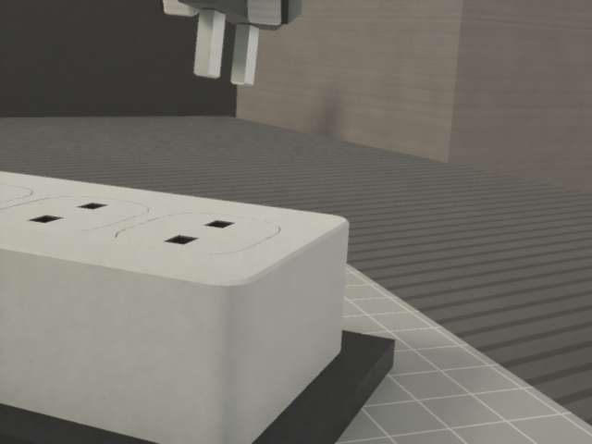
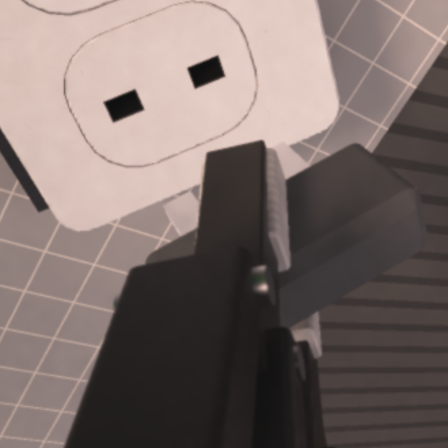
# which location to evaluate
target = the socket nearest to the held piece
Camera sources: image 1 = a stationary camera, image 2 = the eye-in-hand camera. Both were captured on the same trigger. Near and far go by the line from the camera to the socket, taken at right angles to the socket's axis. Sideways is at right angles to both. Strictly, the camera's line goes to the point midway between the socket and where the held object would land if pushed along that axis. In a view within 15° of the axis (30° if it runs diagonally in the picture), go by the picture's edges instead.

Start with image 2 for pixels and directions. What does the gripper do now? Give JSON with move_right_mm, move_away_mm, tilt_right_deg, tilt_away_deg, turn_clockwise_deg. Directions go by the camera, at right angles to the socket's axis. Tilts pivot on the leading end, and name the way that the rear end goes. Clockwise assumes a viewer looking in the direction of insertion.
{"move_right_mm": -2.5, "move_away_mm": -4.5, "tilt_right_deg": -7, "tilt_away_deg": -1, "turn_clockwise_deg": 1}

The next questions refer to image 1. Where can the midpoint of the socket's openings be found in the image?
(201, 231)

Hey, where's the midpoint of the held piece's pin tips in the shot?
(225, 81)

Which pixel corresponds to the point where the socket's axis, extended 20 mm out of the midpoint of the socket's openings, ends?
(203, 158)

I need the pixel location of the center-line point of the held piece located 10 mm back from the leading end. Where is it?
(228, 42)

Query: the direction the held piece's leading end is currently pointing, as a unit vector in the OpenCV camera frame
[-0.11, 0.99, 0.11]

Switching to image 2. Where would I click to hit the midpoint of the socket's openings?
(165, 89)

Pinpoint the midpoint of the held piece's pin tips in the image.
(226, 179)

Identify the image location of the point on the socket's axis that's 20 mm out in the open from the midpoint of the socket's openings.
(183, 124)

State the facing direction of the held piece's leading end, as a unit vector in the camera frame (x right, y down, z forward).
[-0.44, -0.51, 0.74]

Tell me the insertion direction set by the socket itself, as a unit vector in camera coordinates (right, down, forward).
[-0.33, -0.55, 0.76]

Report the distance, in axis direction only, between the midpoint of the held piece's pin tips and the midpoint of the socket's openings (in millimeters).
40.7

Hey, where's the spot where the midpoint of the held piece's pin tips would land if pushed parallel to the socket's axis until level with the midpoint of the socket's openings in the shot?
(182, 99)

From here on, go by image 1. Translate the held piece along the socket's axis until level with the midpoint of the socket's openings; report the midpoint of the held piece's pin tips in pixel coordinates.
(220, 231)

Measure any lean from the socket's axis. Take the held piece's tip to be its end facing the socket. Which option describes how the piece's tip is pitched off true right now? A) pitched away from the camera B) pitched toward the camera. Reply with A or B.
B

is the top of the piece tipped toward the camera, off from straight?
no
